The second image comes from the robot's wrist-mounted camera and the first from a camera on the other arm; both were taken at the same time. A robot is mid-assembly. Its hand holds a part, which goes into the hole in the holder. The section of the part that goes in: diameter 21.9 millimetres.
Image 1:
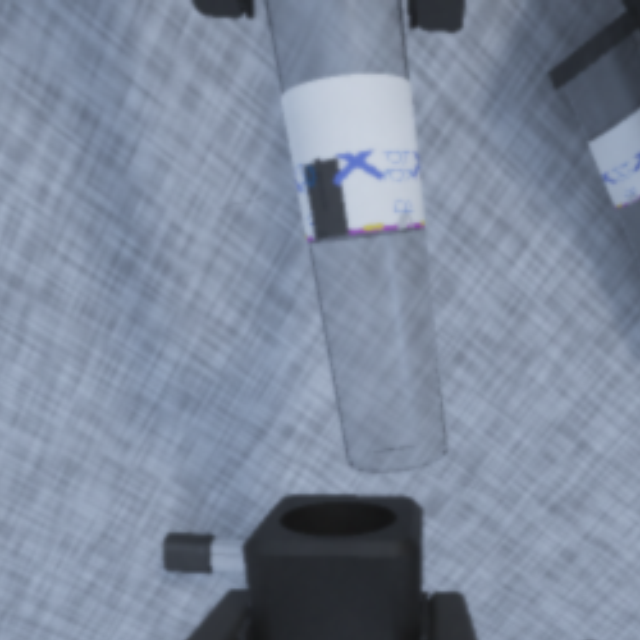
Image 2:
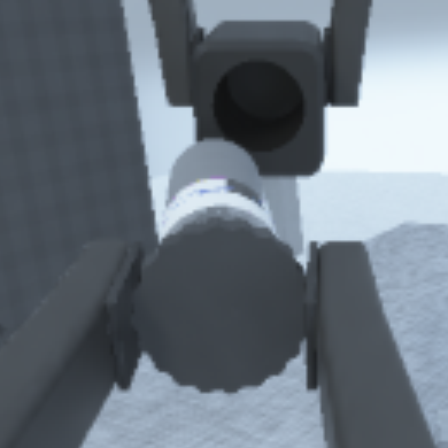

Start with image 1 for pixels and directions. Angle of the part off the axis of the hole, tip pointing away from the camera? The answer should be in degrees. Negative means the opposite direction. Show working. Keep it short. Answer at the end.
If it were straight, the part would be seen about 78° from end-on
It's seen about 75° from end-on
Its back end leans 78 - 75 = 3° nearer to the camera, so its tip points further from the camera
=> 3

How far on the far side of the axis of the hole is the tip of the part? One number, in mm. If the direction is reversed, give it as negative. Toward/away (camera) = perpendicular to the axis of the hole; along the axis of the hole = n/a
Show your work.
Image 1: tip at [398, 458], hole at [338, 517]
Image 2: tip at [215, 183], hole at [259, 107]
Let g be the gap along the axis, d the offset away from image 1's camera, and s the offset to the right in image 1
s ≈ 12.5 mm
In image 1 it looks 12.2 mm out along the axis: 0.95 g + 0.3 d - 0.02 s = 12.2
In image 2 it looks 20.7 mm out along the axis: 0.21 g + 0.89 d + 0.39 s = 20.7
Solving: g = 8.1 mm, d = 15.9 mm
=> 15.9

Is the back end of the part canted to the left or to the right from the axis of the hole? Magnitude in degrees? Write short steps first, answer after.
Tip at [398, 458]
50 mm back along its center line: [359, 186]
If it were straight, that would be at [395, 187]
The difference has a component of 36.1 px to the left
At about 5.54 px/mm, that's 36.1 / 5.54 = 6.5 mm
Its back end leans asin(6.5 / 50) = 7° that way, so its tip points to the right
=> Left, 7°

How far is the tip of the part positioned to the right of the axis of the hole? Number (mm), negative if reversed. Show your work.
Tip at [398, 458], hole at [338, 517]
Gap along the axis ≈ 8.0 mm
Pushed straight in, it lands at [398, 494]
Its miss has a component of 60.2 px to the right
Scale that way ≈ 4.82 px/mm
Offset = 60.2 / 4.82 = 12.5 mm
=> 12.5
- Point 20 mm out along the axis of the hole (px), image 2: [253, 125]
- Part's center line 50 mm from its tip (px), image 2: [219, 243]
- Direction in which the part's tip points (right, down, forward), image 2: [-0.16, -0.33, 0.93]
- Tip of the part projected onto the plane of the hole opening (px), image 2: [218, 173]

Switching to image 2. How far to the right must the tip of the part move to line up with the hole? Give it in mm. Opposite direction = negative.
11.0

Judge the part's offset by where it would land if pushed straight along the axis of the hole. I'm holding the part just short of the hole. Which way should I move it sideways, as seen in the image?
Right.
